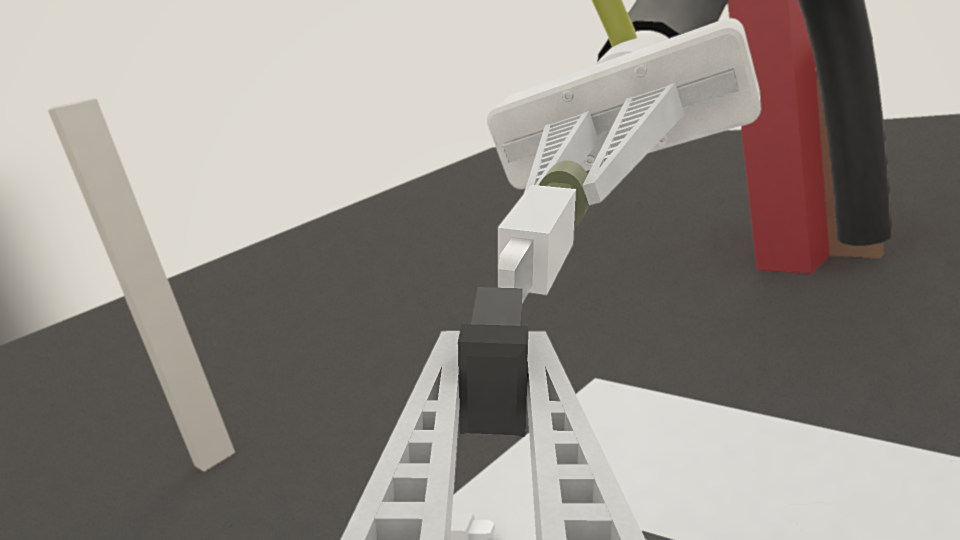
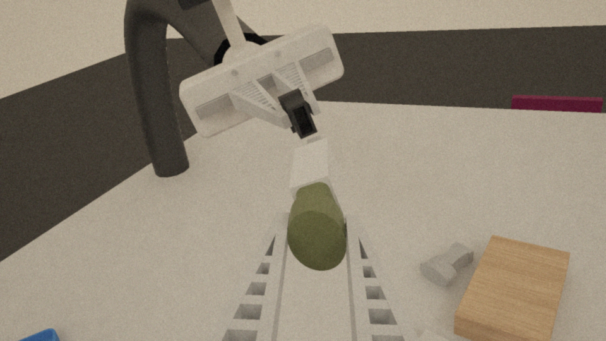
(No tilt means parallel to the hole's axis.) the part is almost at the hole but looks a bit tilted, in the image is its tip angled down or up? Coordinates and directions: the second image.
its tip is angled up.
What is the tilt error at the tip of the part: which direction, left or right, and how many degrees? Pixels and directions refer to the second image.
Right, 13°
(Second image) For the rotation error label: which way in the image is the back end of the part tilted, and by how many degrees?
Left, 13°
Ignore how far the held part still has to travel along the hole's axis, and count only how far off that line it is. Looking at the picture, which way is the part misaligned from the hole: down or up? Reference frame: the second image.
Down
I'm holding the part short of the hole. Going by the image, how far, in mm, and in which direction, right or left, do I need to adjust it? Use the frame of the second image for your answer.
1.9 mm, left
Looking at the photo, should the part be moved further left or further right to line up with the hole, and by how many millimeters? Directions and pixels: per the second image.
Further left, 1.9 mm
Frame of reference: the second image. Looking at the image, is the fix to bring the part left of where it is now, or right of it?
The fix is to bring it left.
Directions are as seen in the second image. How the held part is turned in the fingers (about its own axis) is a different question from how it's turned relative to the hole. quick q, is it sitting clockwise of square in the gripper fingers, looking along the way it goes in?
no
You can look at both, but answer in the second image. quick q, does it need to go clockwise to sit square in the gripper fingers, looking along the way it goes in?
yes
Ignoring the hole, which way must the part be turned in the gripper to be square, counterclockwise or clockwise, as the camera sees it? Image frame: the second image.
It must be turned clockwise in the gripper.
